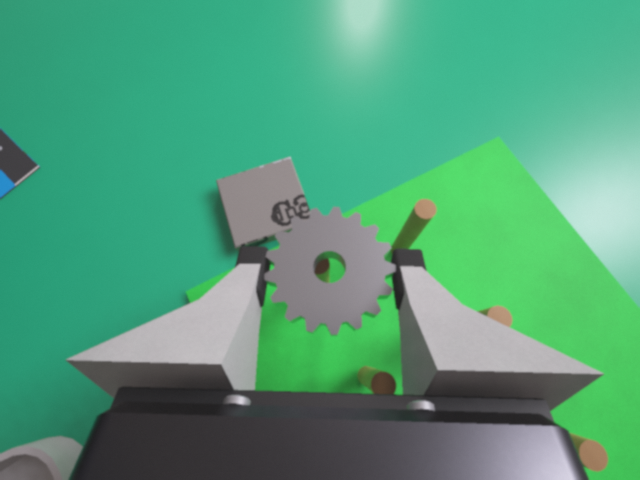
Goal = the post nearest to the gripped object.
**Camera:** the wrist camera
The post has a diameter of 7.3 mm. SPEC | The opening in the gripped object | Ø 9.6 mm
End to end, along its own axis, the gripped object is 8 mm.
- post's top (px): (318, 263)
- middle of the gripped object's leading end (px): (329, 273)
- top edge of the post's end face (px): (318, 252)
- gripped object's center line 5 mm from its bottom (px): (329, 269)
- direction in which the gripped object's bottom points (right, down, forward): [0.02, 0.32, 0.95]
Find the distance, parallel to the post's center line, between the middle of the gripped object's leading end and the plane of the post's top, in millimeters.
Unclear from nearly end-on: about 0 to 5 mm. A look from the side would settle it.
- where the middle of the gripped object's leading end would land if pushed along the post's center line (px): (329, 274)
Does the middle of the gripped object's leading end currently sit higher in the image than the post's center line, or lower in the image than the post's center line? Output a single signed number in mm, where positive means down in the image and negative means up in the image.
3.7
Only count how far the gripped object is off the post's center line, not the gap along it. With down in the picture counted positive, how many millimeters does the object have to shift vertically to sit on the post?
-3.7 mm
